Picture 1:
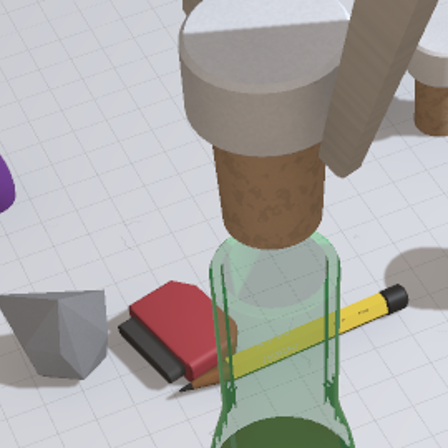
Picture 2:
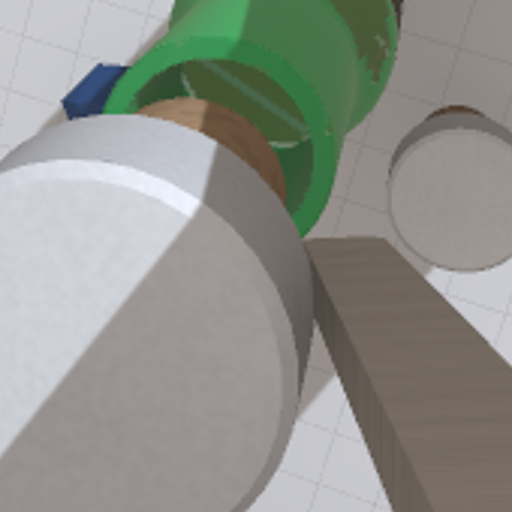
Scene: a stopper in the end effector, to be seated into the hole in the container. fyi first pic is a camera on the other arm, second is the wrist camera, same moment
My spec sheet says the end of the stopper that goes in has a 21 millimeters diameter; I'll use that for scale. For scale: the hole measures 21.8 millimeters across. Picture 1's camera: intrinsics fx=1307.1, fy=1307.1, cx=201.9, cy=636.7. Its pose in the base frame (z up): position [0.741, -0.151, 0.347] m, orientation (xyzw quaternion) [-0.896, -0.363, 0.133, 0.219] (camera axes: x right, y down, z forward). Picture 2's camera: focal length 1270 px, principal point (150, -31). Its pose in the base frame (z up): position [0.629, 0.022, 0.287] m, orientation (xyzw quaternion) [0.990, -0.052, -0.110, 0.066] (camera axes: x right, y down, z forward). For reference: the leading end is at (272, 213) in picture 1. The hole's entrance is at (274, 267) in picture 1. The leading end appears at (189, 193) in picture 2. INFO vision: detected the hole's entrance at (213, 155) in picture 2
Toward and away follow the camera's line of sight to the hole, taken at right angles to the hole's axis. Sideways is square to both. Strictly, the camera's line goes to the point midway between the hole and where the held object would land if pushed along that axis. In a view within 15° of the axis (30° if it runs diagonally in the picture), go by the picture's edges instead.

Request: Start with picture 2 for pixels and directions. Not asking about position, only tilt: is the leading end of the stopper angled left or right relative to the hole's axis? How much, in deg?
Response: 0°

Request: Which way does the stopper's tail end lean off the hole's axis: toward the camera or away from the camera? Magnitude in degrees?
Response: 0°

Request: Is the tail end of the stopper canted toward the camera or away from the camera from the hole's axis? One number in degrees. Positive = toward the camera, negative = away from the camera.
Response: 0

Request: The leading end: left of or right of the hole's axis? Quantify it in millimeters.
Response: 0 mm

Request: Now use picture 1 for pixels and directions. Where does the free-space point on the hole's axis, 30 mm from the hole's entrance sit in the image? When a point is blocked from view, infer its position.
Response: (269, 146)

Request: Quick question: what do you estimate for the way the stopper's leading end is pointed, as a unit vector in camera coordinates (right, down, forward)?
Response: [0.08, 0.49, 0.87]

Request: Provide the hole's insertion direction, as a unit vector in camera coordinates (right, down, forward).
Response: [0.08, 0.49, 0.87]

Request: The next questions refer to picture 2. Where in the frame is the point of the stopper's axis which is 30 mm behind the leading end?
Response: (116, 315)

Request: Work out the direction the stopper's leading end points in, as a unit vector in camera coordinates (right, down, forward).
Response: [0.21, -0.14, 0.97]

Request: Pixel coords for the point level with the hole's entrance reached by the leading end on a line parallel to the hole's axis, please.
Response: (212, 153)

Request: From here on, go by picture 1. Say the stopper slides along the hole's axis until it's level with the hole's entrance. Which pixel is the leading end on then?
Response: (274, 267)
